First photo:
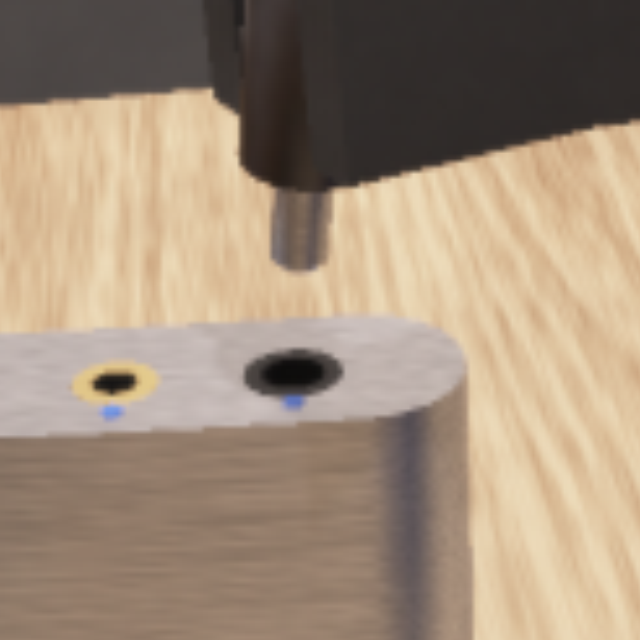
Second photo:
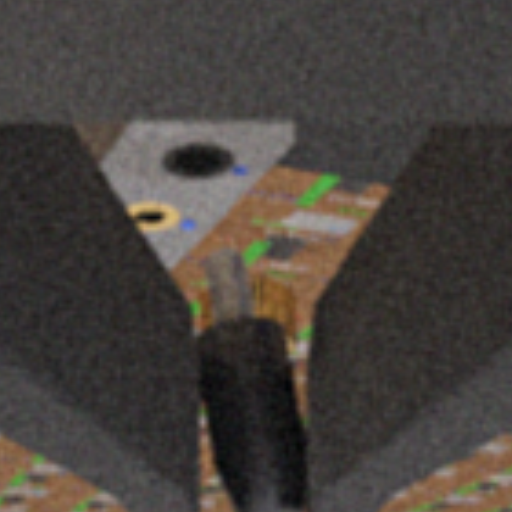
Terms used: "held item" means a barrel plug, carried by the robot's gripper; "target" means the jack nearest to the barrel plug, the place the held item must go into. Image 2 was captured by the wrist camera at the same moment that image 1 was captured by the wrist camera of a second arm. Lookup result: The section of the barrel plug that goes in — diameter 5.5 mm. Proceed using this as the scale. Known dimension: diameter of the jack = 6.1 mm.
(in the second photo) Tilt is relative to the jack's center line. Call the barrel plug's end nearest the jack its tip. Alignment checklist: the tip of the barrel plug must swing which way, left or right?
right

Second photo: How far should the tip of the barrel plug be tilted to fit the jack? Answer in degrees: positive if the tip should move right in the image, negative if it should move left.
+8°

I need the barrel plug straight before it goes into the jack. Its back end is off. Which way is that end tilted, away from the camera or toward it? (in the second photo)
Toward the camera.

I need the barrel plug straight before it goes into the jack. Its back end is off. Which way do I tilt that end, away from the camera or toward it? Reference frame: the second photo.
Away from the camera.

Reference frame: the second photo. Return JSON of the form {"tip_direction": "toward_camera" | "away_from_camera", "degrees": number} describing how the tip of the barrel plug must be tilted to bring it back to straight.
{"tip_direction": "toward_camera", "degrees": 3}

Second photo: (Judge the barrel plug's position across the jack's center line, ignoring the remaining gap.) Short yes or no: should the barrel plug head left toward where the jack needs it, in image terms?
Yes
